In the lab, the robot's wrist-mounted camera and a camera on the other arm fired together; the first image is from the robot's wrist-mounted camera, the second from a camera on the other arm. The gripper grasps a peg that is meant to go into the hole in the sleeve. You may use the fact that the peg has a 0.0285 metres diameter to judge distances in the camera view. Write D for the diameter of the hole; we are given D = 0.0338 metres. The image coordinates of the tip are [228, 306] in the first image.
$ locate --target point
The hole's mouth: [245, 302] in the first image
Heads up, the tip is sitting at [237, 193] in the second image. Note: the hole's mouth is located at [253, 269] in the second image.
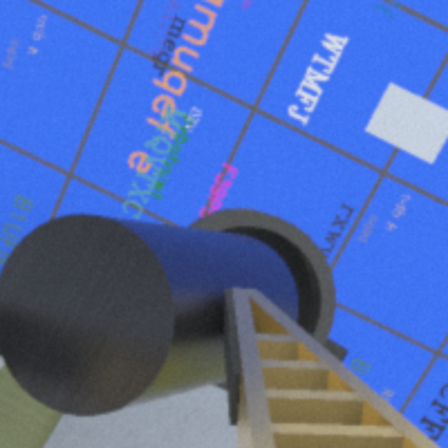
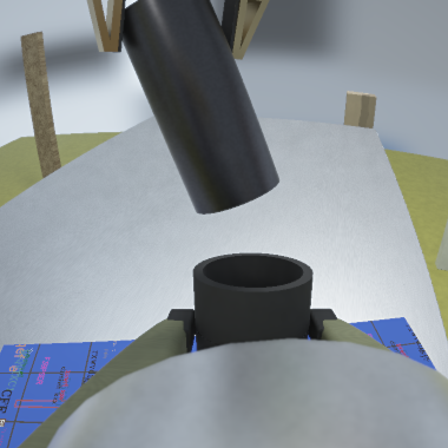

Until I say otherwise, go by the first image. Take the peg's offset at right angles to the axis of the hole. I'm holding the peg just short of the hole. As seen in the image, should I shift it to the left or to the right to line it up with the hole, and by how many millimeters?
To the right, 5.0 mm

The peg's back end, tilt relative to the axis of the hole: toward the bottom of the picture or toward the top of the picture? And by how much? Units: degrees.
5° up

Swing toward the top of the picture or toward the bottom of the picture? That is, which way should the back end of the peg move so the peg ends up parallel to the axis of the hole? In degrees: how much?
5° down

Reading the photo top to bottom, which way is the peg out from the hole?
Toward the top

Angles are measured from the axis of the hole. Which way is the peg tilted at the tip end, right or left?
Right

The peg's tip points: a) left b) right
b
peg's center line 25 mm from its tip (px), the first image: [182, 309]
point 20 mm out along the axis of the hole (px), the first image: [251, 313]
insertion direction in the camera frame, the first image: [0.00, -0.19, 0.98]
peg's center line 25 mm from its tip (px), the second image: [207, 120]
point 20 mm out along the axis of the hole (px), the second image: [253, 210]
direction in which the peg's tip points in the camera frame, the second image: [0.35, 0.83, 0.44]
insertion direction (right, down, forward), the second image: [0.00, 0.94, 0.35]
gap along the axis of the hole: 25.5 mm
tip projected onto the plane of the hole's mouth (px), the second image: [237, 270]
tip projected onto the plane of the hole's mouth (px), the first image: [223, 292]
